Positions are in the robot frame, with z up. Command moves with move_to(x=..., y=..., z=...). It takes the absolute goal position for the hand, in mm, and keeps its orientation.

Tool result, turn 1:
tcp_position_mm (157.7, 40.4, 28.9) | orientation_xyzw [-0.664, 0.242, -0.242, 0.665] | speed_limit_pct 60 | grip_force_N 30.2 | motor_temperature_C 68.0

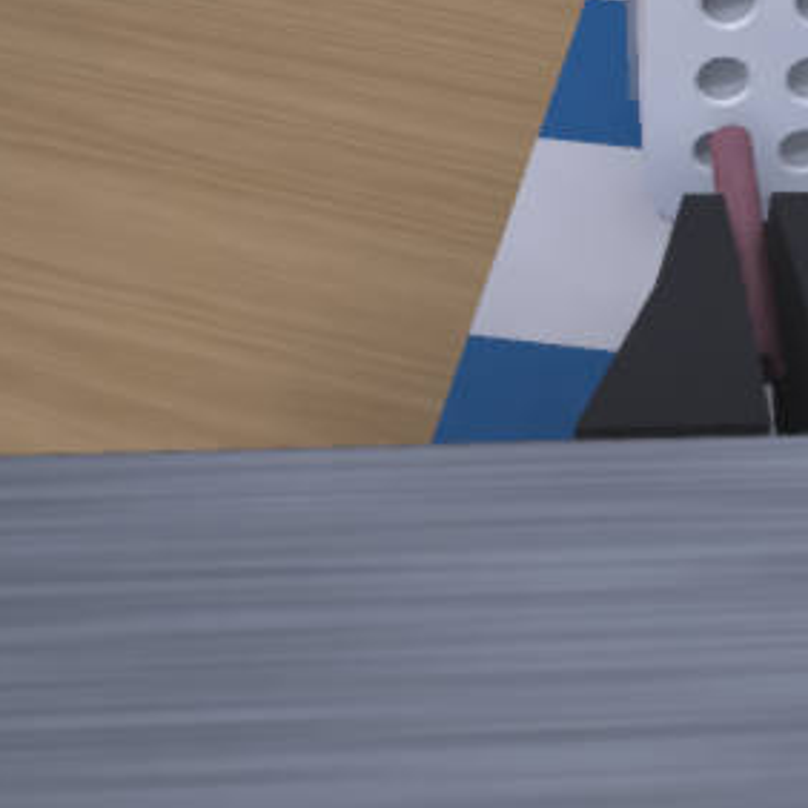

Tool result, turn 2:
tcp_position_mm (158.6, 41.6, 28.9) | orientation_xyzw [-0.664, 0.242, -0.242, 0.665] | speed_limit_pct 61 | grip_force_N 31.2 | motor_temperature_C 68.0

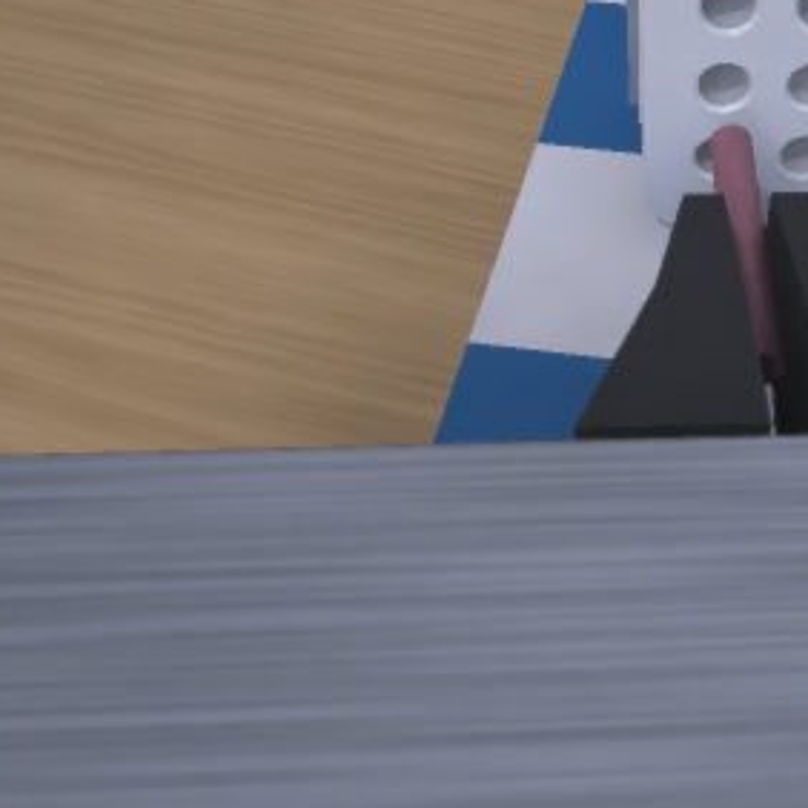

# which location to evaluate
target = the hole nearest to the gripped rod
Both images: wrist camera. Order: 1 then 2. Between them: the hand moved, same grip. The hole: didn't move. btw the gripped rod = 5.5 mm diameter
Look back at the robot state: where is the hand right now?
(158.6, 41.6, 28.9)

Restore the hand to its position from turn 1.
move_to(x=157.7, y=40.4, z=28.9)
